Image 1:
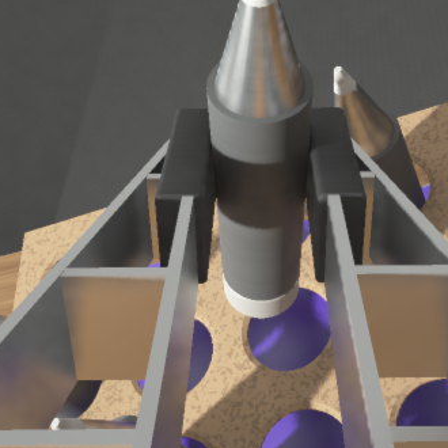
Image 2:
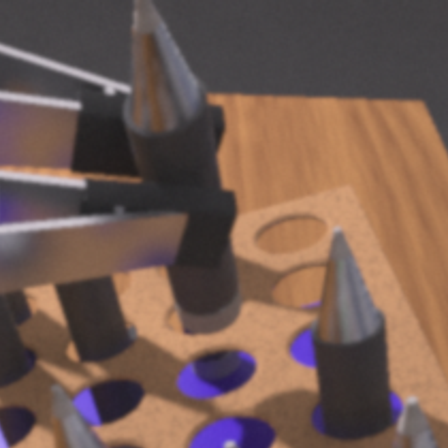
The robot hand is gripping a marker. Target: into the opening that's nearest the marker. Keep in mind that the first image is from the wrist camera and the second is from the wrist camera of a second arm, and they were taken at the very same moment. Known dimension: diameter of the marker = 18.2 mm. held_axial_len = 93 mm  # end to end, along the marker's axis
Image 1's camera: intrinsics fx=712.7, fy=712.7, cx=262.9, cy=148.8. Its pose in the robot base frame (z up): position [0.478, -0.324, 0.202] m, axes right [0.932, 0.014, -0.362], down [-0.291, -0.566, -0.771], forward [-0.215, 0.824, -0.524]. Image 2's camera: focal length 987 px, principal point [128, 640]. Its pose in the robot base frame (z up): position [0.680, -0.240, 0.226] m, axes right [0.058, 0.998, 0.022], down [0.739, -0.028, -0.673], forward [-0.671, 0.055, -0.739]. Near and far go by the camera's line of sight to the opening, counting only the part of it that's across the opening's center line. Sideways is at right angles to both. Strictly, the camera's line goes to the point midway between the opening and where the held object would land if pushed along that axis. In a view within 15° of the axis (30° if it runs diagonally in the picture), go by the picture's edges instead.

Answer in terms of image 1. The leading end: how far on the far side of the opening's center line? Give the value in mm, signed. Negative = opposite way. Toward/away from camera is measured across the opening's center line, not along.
1.6
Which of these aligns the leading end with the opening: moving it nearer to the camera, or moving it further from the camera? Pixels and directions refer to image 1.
nearer
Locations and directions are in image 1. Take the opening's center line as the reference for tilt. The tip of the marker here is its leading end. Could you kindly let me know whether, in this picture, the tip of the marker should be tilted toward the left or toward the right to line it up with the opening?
The tip should be tilted toward the right.
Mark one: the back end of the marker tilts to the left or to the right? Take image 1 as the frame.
right
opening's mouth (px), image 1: [288, 325]
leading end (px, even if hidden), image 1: [261, 285]
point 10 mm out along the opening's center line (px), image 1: [275, 309]
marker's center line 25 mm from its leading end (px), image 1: [261, 227]
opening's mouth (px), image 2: [216, 370]
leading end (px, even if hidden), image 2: [210, 309]
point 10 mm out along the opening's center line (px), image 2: [210, 340]
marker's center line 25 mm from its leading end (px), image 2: [196, 246]
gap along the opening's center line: 19.6 mm
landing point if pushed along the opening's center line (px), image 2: [223, 368]
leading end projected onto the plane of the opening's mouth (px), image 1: [287, 318]
